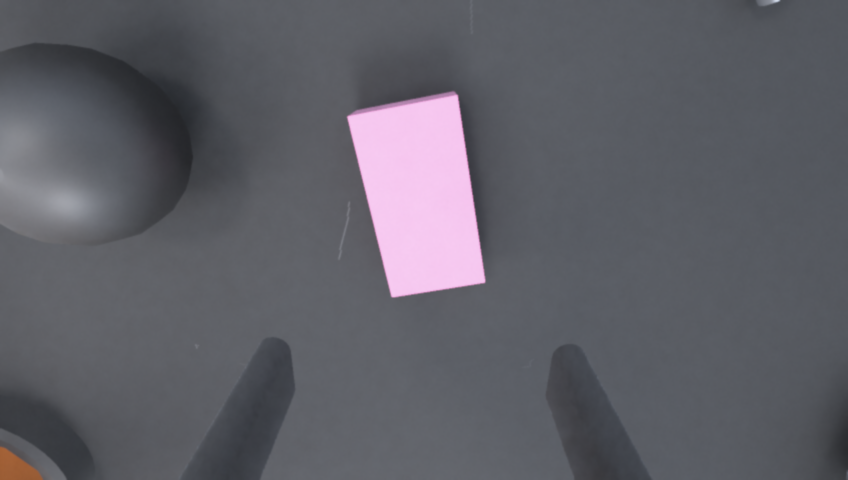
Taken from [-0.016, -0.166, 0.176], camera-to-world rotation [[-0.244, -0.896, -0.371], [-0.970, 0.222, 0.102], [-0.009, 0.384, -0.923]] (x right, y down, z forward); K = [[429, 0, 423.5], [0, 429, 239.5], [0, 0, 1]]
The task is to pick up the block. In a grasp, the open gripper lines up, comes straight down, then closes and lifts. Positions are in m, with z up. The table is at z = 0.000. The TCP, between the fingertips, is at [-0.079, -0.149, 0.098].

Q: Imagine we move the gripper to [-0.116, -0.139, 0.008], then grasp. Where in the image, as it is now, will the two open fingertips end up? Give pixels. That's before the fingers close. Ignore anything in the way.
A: [360, 306] and [487, 309]

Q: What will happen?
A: The fingers miss it, and close on air.
